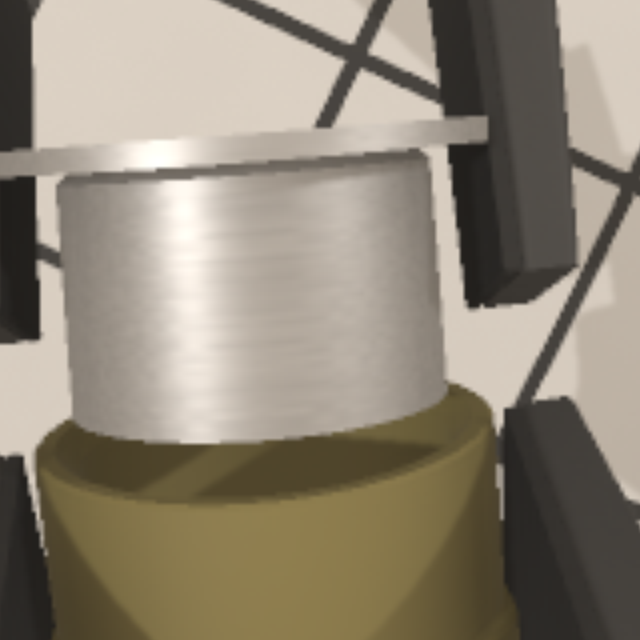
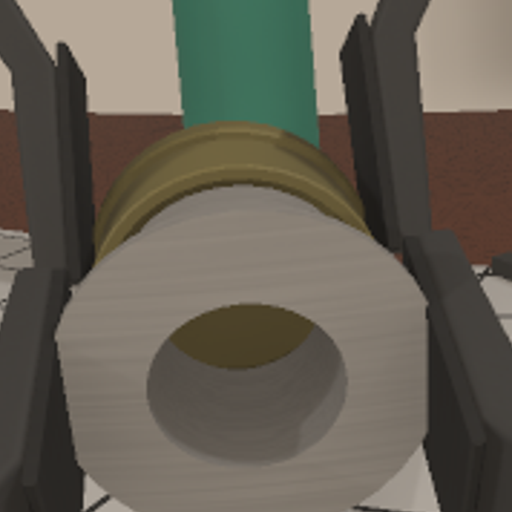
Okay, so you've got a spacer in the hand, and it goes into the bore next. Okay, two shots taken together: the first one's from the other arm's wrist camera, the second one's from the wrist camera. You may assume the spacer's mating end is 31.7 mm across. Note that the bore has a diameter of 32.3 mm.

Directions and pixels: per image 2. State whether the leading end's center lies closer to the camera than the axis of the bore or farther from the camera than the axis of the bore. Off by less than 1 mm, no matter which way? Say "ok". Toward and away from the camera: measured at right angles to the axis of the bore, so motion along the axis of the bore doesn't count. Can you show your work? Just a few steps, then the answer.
Image 2: leading end at (239, 299), bore at (239, 309)
Image 1: leading end at (260, 403), bore at (262, 427)
Let g be the gap along the axis, d the offset away from image 2's camera, and s the offset to the right in image 2
s ≈ 0.2 mm
In image 2 it looks -1.3 mm out along the axis: 0.37 g + 0.93 d = -1.3
In image 1 it looks 2.1 mm out along the axis: 0.96 g + 0.29 d - 0.02 s = 2.1
Solving: g = 3.0 mm, d = -2.6 mm
=> closer

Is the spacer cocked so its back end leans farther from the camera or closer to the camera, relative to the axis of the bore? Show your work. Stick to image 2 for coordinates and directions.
Leading end at (239, 299)
20 mm back along its center line: (246, 376)
If it were straight, that would be at (248, 361)
The difference has a component of 14.9 px farther from the camera
At about 7.96 px/mm, that's 14.9 / 7.96 = 1.9 mm
Its back end leans asin(1.9 / 20) = 5° that way, so its leading end points closer to the camera
=> farther
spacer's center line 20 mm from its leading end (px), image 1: (242, 172)
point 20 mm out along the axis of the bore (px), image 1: (241, 205)
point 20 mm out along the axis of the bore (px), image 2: (248, 371)
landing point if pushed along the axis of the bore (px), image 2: (237, 291)
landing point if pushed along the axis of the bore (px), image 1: (263, 436)

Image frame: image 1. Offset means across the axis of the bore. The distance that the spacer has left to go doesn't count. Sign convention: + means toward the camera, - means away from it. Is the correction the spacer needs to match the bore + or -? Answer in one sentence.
The correction is -.

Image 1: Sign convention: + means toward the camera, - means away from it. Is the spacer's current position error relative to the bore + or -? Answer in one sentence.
The error is +.
